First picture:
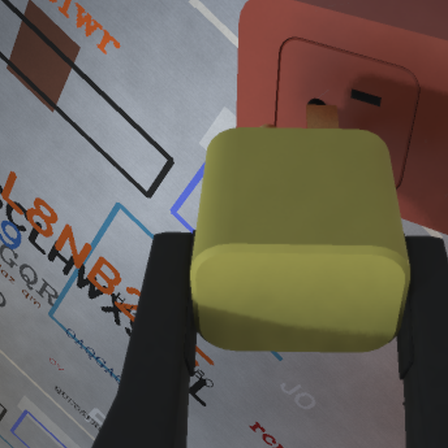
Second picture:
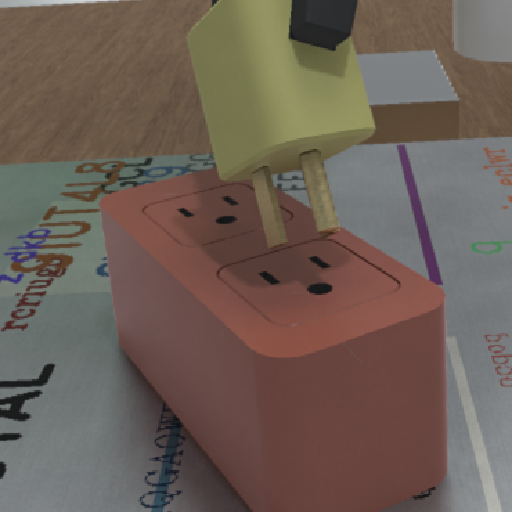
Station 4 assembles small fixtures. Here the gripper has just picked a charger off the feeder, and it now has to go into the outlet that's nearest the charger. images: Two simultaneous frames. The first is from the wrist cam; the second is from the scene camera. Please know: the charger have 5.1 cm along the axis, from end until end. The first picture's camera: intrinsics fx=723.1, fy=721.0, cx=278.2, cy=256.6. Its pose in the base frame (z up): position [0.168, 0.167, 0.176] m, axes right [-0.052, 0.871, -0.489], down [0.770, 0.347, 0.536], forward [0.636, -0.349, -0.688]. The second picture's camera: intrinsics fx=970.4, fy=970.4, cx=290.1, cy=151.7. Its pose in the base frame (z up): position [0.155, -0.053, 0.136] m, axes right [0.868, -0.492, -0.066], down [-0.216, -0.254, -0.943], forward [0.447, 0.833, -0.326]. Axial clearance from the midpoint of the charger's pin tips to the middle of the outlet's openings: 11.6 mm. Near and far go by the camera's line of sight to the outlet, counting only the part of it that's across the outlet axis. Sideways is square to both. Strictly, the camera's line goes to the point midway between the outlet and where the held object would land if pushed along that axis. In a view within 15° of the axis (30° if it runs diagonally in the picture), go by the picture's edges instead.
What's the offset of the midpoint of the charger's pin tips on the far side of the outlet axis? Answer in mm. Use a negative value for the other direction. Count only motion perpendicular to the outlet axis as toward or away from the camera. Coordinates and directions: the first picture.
3
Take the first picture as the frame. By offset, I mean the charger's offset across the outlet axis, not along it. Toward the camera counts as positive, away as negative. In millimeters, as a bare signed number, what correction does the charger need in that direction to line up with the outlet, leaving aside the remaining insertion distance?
3
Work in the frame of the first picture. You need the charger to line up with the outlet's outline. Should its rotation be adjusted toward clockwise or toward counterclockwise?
It should be adjusted toward clockwise.
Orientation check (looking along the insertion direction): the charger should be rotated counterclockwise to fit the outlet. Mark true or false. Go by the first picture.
False
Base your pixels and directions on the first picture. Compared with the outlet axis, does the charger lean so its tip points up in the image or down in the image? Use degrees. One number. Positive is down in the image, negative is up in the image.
-25
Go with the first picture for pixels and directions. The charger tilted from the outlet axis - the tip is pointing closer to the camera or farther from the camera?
Farther
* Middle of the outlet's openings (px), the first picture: [340, 117]
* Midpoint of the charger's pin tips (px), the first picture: [295, 132]
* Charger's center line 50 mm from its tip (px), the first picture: [299, 303]
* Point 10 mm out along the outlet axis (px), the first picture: [320, 135]
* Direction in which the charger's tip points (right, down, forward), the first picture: [0.01, -0.69, 0.73]
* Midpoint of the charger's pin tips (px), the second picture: [315, 237]
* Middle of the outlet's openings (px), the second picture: [306, 278]
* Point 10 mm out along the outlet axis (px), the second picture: [303, 235]
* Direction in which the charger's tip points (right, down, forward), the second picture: [0.24, 0.96, -0.15]
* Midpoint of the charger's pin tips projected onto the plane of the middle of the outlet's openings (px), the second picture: [318, 287]
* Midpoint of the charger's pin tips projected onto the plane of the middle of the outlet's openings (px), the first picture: [320, 111]
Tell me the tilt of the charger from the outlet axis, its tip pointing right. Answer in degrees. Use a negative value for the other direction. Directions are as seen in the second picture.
10
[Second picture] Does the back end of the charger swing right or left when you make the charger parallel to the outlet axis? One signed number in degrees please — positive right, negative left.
10
